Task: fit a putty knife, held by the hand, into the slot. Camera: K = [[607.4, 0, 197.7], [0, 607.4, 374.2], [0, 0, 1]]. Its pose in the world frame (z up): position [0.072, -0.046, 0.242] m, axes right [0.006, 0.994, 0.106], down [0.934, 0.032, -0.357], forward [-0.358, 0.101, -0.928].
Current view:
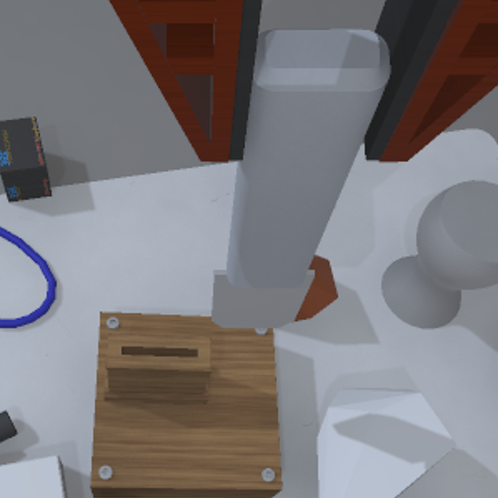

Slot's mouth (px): [160, 351]
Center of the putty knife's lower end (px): [250, 326]
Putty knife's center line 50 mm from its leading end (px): [268, 259]
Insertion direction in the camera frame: [-0.11, 0.36, 0.93]
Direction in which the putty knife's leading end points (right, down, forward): [0.00, 0.25, 0.97]
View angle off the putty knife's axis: 19°
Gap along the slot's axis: 26.8 mm
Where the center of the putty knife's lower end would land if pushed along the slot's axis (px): [236, 358]

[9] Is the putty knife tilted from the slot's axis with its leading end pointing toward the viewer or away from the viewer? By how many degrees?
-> Away, 8°

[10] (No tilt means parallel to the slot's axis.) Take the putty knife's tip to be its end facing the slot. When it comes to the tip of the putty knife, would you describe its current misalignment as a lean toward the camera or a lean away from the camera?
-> Away

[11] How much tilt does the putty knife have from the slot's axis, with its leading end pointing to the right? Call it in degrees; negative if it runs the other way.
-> 4

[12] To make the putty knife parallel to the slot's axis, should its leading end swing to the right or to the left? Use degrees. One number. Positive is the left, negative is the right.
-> 4

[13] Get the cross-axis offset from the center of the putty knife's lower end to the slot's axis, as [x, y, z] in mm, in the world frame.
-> [-1.7, -27.6, 0.0]

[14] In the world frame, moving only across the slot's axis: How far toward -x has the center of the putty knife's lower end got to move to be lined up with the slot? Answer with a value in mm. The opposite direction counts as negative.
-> 1.7

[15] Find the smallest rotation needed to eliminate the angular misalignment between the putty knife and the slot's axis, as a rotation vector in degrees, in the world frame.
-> [-6, -7, 0]

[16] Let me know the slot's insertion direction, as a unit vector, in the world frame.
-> [0.00, 0.00, -1.00]
